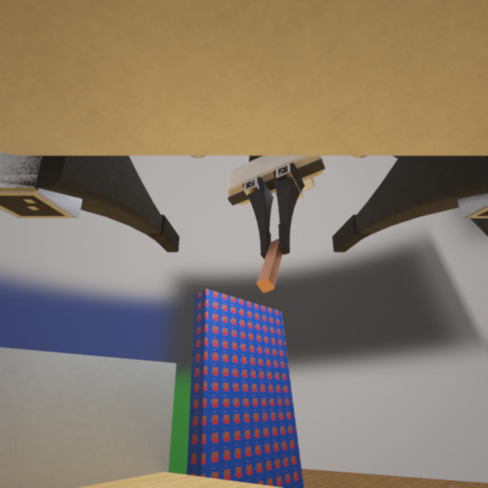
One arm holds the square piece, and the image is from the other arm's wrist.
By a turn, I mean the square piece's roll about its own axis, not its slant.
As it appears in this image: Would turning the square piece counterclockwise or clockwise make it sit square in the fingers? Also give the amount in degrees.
clockwise, 9°
